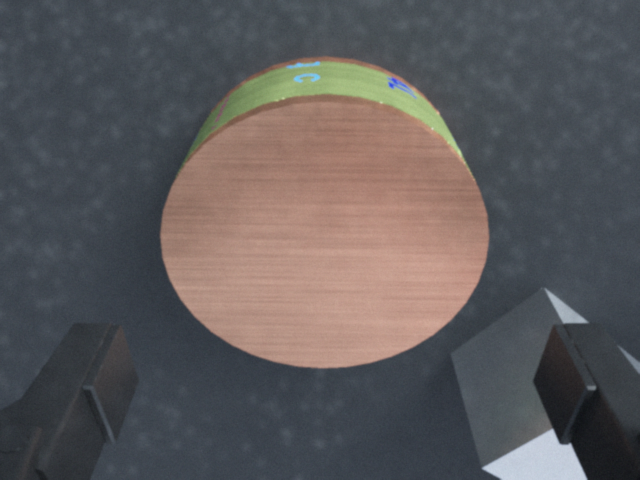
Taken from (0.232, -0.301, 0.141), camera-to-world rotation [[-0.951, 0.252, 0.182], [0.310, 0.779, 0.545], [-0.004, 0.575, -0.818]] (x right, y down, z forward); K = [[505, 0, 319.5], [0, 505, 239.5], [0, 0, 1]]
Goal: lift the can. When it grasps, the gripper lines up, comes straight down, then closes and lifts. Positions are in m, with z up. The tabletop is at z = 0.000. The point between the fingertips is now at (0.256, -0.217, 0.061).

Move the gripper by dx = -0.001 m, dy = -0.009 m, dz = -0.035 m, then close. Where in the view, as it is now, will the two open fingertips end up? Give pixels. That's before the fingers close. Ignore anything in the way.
(155, 235) and (497, 235)

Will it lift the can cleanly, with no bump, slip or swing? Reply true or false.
true
